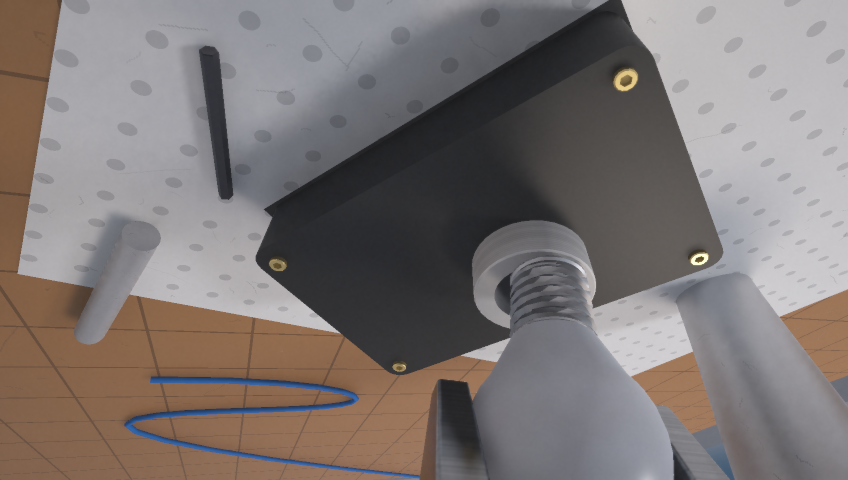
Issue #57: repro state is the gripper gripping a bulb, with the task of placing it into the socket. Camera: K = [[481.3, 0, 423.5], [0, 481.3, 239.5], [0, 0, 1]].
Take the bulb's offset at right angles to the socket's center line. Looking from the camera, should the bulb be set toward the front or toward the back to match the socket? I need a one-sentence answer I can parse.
It should be set toward the back.
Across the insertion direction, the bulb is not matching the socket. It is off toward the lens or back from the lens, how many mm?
Toward the lens, 5.3 mm.
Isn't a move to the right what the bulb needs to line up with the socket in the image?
No
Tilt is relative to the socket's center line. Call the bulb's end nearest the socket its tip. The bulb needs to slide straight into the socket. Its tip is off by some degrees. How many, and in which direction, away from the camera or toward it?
2.2 degrees, toward the camera.
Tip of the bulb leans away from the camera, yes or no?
No
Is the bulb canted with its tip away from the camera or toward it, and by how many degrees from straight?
Tip toward the camera, 2.2°
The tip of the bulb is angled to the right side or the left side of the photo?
It is angled to the right side.
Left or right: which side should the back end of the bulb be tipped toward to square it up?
Right
